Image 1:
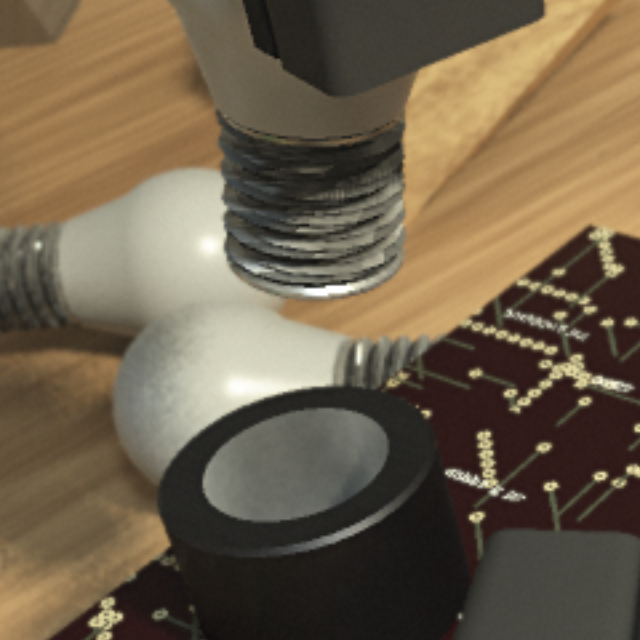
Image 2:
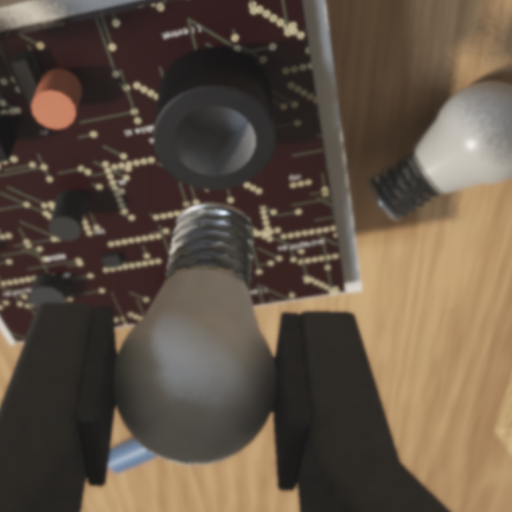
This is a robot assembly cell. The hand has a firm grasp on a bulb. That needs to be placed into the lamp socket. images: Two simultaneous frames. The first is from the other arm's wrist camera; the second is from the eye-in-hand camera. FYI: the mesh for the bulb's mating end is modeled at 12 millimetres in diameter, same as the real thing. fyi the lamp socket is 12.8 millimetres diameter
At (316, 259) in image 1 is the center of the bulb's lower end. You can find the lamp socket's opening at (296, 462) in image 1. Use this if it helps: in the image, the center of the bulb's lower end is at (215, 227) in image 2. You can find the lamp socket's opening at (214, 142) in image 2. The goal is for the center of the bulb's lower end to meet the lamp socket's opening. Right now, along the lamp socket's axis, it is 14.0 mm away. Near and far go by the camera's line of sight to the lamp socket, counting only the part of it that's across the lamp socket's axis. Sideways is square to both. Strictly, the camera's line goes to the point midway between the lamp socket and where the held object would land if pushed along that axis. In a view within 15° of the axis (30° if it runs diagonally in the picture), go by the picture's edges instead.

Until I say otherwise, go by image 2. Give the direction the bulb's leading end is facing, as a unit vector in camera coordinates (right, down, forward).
[0.10, -0.79, 0.60]
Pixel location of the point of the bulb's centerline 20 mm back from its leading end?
(199, 345)
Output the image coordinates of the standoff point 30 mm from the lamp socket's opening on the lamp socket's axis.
(213, 275)
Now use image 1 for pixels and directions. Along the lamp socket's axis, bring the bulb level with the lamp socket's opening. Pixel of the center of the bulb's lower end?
(362, 424)
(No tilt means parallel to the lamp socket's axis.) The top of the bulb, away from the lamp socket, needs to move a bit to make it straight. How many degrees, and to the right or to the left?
12° to the left
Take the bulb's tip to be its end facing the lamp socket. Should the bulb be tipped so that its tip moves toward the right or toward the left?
Its tip should move toward the right.
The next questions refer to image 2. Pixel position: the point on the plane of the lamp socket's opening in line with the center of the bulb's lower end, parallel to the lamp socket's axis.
(215, 171)
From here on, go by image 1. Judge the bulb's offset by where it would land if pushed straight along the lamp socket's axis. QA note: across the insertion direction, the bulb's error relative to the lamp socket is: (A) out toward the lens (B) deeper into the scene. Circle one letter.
B
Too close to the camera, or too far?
Too far.
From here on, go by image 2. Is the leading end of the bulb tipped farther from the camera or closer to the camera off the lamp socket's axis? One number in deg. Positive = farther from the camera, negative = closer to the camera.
-11
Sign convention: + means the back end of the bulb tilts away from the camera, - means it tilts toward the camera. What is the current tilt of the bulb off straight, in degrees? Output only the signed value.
+11
